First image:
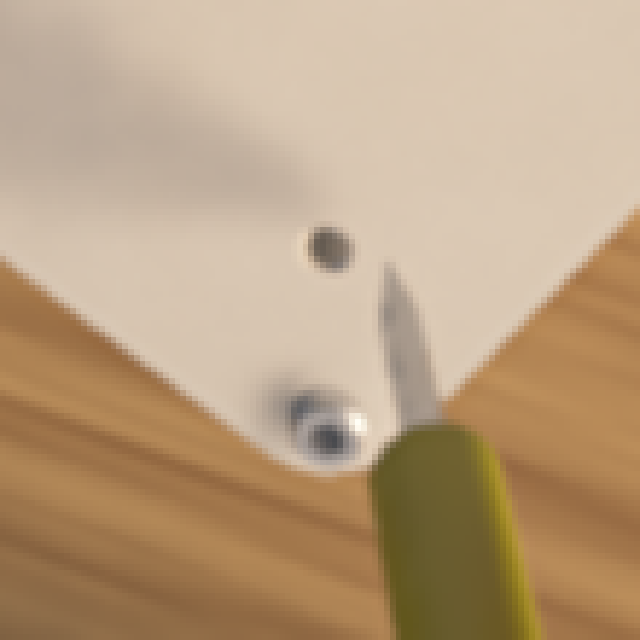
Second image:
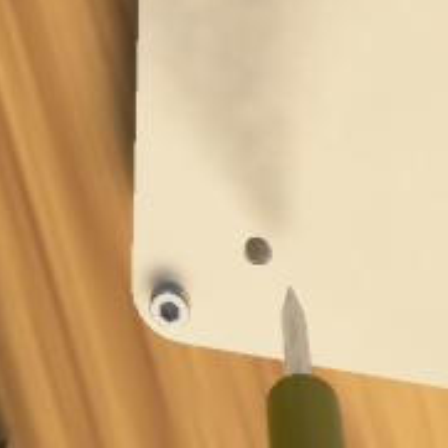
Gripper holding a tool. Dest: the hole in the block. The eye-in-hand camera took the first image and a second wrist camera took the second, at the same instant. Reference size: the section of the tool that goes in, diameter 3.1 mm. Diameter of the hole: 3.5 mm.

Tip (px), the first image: [387, 264]
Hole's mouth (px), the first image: [326, 250]
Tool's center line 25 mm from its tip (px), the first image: [459, 598]
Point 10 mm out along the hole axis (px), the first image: [328, 370]
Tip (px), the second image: [289, 287]
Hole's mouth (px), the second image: [256, 250]
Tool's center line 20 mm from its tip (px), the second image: [305, 428]
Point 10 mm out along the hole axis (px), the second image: [252, 304]
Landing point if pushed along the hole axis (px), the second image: [290, 269]
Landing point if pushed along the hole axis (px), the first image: [385, 226]
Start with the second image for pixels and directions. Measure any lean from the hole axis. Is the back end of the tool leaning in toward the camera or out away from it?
away
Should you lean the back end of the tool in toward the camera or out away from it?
toward
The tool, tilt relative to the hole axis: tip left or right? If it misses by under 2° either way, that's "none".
Left
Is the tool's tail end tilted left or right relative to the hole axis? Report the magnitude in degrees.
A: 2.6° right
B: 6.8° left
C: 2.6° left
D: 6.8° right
D
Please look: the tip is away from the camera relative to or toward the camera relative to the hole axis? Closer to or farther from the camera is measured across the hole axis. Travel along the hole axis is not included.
Away
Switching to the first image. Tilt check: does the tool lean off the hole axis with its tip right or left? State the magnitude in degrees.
Left, 7.1°
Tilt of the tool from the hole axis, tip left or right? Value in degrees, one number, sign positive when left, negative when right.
7.1
